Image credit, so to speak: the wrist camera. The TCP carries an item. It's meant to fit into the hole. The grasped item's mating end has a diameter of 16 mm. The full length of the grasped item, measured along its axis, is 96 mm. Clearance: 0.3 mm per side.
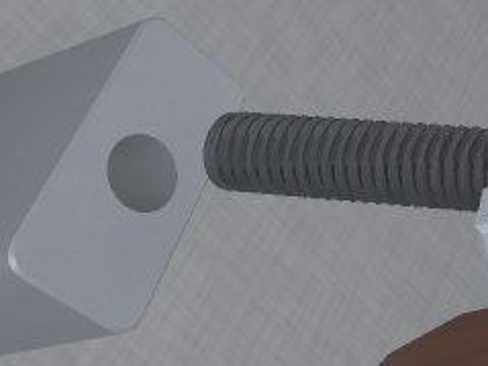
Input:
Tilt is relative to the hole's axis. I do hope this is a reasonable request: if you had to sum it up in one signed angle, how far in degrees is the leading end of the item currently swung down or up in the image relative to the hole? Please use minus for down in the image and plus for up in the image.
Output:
+16°

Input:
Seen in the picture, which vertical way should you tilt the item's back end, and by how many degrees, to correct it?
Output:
Up, 16°

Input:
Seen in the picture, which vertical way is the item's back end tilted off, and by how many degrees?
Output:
Down, 16°

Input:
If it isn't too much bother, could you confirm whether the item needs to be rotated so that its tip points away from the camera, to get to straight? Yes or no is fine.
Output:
Yes

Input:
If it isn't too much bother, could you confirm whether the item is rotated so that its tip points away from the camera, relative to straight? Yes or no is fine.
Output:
No

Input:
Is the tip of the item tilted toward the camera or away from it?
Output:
toward
